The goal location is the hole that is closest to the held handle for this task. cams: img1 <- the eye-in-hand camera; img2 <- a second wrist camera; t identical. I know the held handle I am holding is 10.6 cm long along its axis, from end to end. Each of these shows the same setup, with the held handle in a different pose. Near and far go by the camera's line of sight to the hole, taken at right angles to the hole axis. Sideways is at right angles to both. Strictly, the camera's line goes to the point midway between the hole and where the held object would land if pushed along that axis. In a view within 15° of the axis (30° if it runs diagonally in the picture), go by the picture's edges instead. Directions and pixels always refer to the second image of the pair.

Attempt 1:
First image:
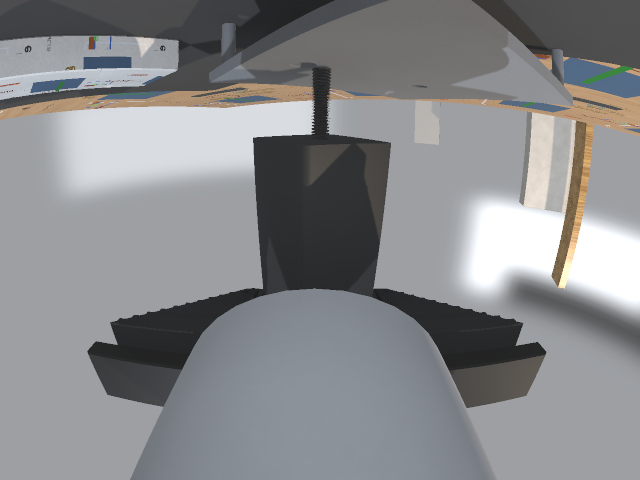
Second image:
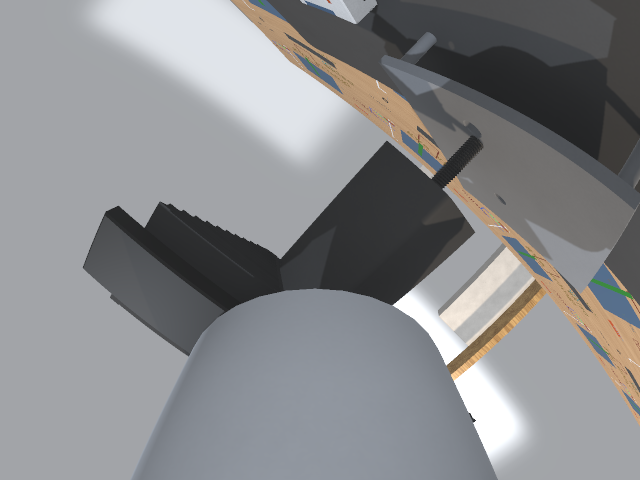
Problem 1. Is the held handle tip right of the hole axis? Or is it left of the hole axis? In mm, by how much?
3.9 mm right
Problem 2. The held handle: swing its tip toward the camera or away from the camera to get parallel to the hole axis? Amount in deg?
3 degrees away
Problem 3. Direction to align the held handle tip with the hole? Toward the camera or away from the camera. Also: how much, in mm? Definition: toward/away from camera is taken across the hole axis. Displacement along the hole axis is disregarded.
4.6 mm toward

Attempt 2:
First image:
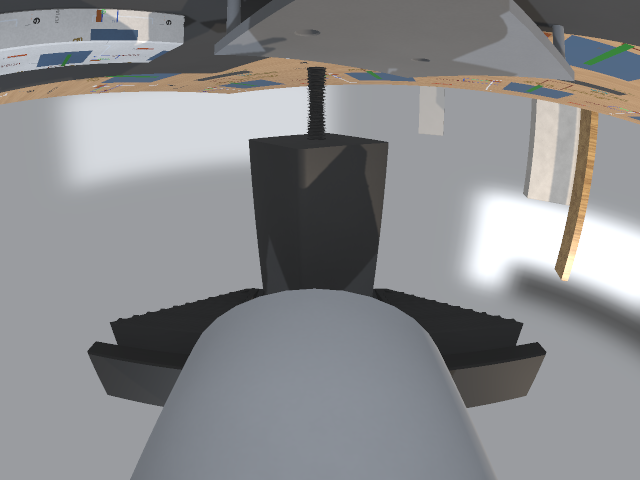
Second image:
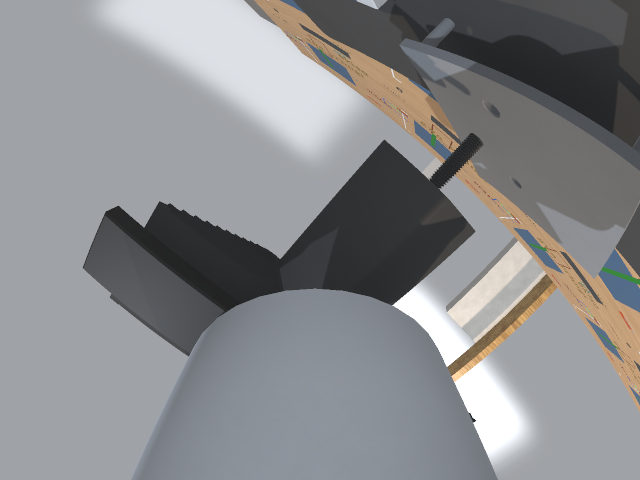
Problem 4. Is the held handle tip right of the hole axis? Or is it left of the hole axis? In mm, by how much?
2.9 mm right
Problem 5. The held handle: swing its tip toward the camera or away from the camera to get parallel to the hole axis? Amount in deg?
3 degrees away
